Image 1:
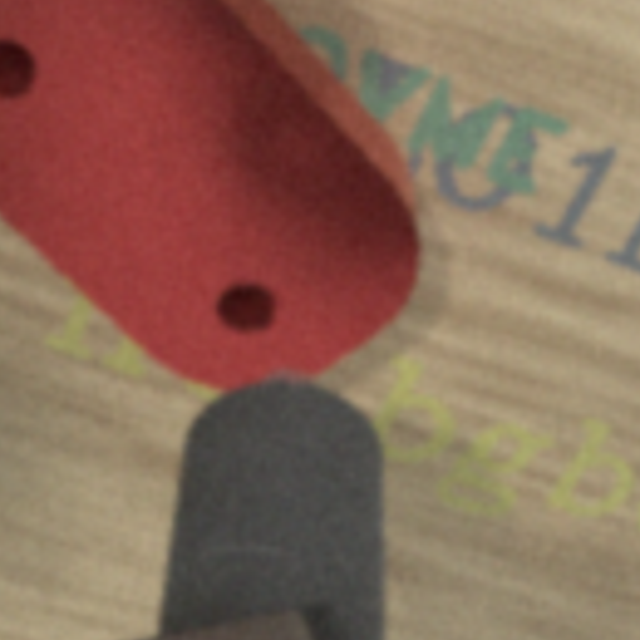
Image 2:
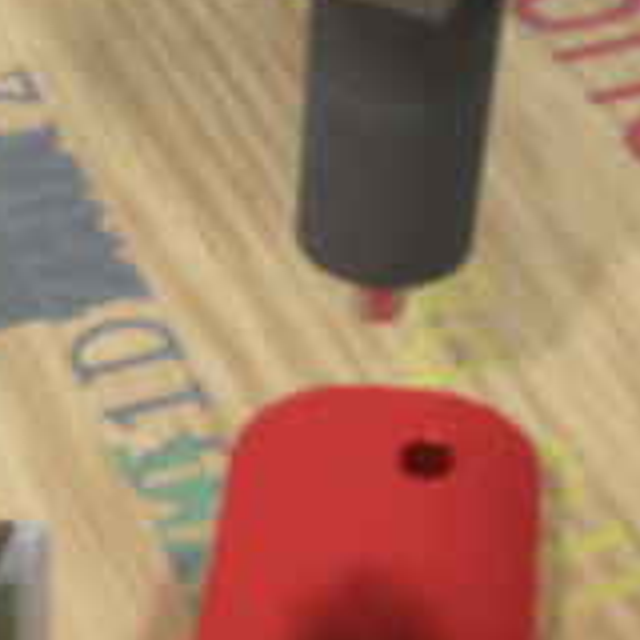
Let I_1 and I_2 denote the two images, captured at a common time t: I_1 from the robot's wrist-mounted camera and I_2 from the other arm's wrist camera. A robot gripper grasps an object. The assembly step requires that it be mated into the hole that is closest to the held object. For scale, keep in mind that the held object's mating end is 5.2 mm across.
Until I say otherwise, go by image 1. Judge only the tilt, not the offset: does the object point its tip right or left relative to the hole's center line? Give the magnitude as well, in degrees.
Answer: Right, 1°
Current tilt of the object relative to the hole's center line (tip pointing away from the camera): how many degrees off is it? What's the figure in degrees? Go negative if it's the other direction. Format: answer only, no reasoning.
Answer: -2
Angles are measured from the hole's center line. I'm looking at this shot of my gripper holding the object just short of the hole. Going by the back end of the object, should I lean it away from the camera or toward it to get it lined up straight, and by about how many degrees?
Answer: Toward the camera, 2°
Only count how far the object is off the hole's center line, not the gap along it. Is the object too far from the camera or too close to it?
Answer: Too close to the camera, by 4 mm.
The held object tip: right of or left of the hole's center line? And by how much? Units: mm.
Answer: Right, 4 mm
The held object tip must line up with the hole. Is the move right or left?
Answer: Left
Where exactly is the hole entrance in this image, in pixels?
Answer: [246, 308]
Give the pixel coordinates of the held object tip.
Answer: [287, 394]
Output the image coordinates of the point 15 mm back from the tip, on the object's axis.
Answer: [278, 527]
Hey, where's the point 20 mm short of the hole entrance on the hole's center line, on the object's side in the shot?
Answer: [236, 450]
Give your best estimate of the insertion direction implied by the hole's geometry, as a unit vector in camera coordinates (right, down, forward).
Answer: [0.01, -0.47, 0.88]
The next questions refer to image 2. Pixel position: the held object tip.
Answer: [376, 306]
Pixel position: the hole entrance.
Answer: [426, 458]
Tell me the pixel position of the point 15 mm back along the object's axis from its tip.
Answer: [391, 158]
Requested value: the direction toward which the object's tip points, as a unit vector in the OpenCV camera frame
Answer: [-0.02, 0.67, 0.74]
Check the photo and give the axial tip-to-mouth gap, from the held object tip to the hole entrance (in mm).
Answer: 17 mm
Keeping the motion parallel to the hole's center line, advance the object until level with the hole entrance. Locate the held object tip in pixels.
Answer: [369, 455]
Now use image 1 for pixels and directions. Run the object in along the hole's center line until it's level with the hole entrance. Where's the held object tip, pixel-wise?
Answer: [290, 276]
